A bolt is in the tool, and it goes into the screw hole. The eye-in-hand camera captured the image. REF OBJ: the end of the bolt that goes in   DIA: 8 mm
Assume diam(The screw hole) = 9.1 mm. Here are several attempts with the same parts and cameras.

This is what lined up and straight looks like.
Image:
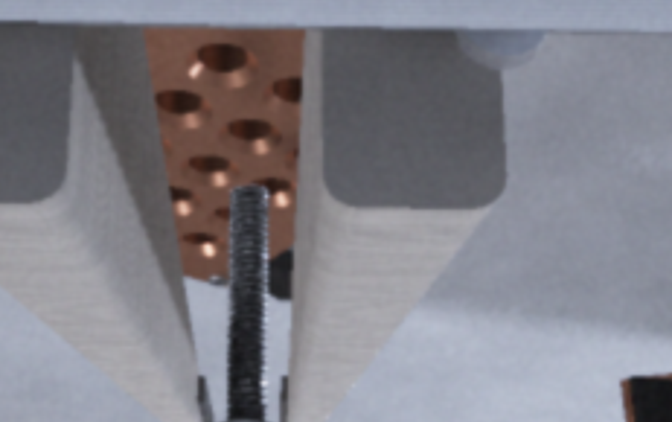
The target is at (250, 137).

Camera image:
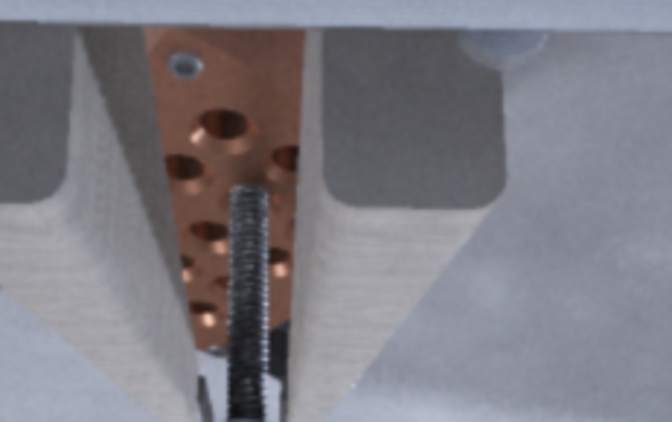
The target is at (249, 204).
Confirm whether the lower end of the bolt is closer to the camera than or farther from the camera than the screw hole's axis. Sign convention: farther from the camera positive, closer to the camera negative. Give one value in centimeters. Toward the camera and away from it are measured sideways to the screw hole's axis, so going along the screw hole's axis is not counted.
-0.74

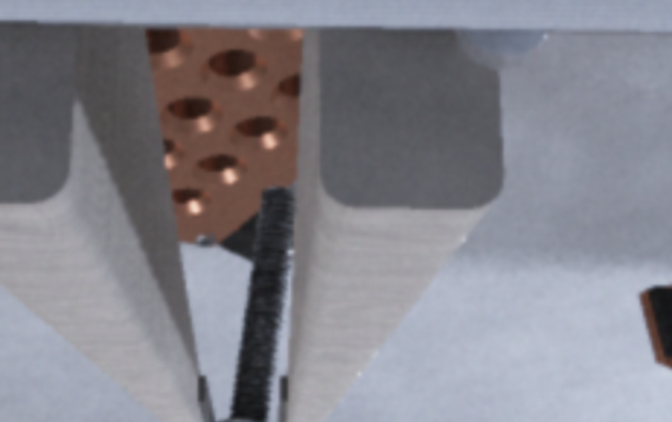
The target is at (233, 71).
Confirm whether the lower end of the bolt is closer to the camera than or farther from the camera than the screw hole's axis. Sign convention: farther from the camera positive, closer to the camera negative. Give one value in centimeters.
1.26
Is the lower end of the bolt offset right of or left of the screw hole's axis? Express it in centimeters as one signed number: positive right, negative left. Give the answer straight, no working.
0.64

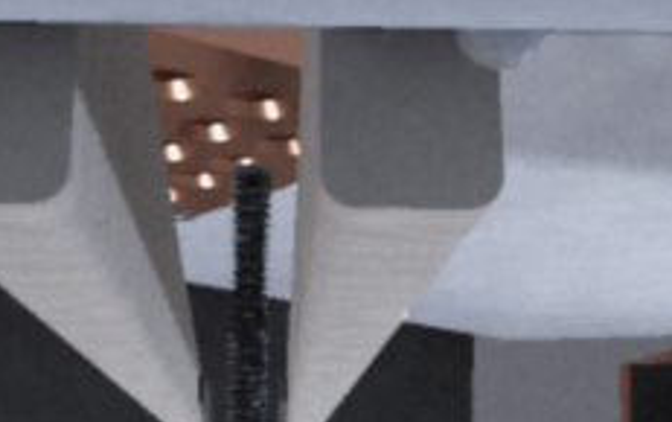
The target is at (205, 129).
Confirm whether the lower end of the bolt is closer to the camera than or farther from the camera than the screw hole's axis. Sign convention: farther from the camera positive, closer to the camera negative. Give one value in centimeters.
0.73
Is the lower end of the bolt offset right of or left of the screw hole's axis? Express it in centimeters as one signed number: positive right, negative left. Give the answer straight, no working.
0.83

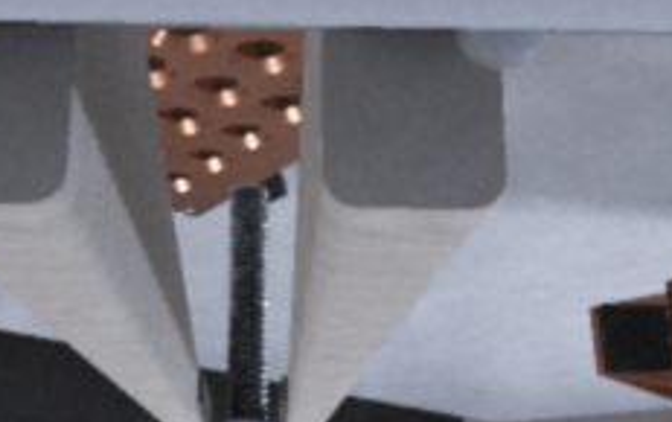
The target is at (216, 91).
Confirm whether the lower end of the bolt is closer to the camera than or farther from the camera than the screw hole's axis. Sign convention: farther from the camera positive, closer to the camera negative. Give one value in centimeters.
-0.10
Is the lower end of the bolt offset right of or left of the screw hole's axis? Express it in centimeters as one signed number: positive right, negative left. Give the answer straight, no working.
0.58
